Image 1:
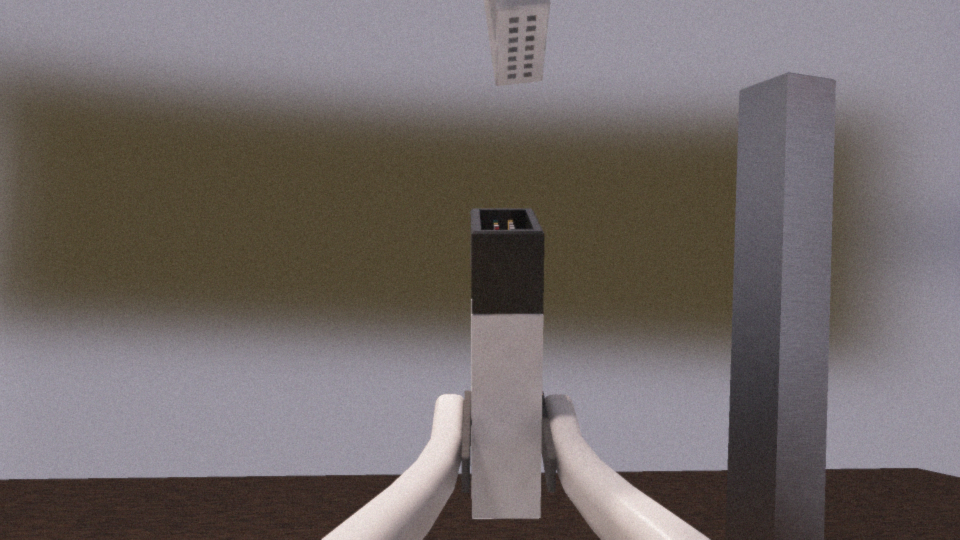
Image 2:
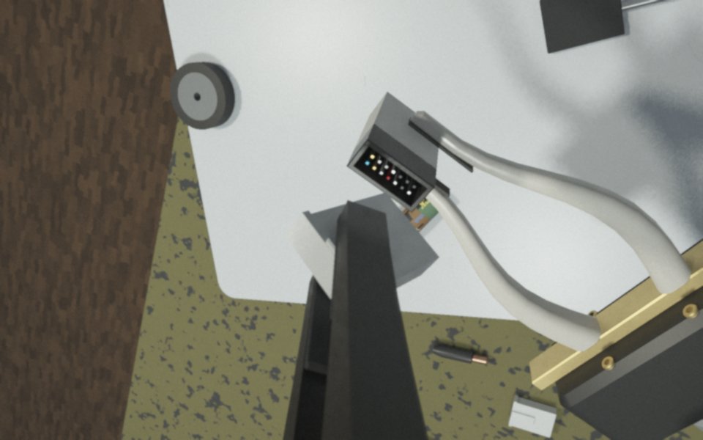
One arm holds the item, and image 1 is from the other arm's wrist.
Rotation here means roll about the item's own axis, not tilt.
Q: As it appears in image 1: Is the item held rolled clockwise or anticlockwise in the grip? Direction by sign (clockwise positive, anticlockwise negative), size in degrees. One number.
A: -12

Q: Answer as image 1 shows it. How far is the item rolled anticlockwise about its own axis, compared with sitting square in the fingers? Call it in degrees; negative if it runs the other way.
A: 12
